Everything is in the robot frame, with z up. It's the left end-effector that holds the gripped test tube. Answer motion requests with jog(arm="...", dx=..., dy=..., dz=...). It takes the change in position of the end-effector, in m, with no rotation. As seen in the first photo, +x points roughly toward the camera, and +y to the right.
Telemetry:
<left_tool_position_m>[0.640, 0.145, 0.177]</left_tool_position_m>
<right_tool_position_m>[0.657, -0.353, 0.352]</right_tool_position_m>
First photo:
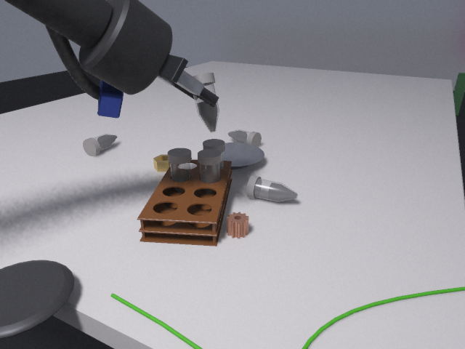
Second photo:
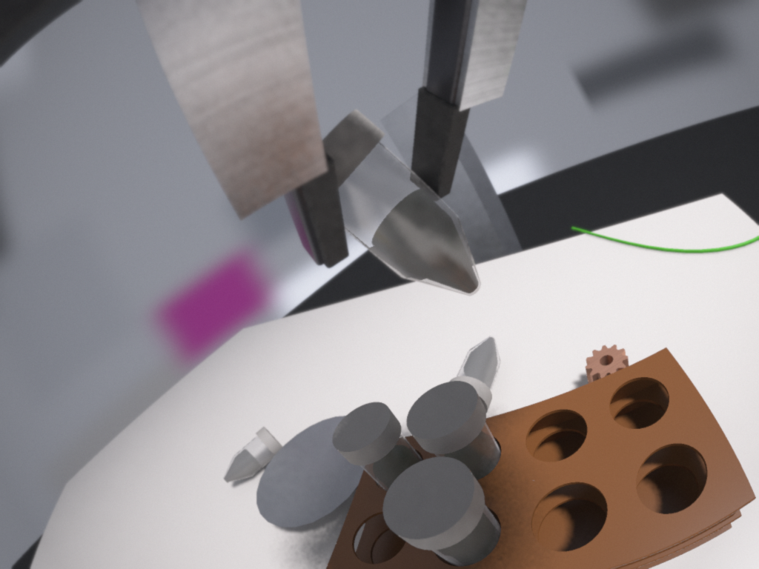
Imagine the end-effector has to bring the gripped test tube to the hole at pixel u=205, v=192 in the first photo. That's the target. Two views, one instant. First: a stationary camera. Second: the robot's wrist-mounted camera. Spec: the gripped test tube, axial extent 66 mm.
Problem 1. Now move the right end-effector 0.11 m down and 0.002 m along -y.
jog(arm="right", dx=0.000, dy=-0.002, dz=-0.110)
